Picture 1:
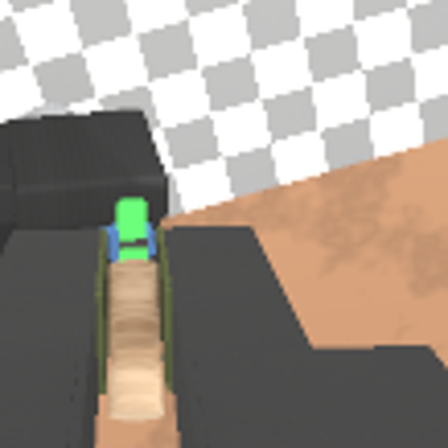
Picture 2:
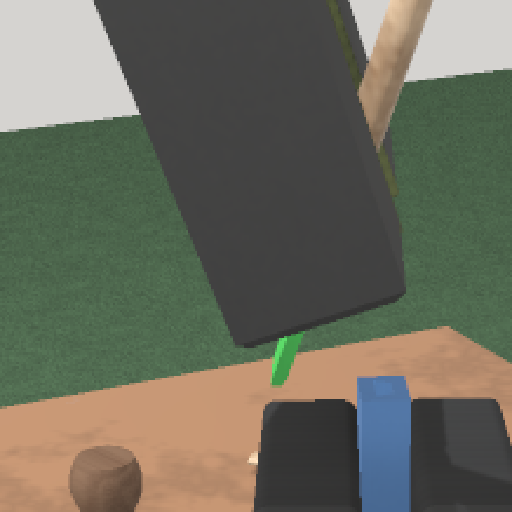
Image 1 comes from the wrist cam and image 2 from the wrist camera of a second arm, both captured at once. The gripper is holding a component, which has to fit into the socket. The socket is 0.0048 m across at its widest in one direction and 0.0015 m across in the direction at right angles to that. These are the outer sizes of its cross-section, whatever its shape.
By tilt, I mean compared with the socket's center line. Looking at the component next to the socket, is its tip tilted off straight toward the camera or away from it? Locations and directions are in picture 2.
Its tip is tilted off away from the camera.
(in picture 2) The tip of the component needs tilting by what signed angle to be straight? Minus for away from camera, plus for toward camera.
+11°
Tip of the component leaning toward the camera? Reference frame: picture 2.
No
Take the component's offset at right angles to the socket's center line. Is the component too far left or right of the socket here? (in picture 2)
left
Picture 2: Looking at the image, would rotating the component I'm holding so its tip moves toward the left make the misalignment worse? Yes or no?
Yes
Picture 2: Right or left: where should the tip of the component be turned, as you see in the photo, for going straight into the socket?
right
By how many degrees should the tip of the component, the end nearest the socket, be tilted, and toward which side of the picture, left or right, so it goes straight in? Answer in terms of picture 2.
19° to the right
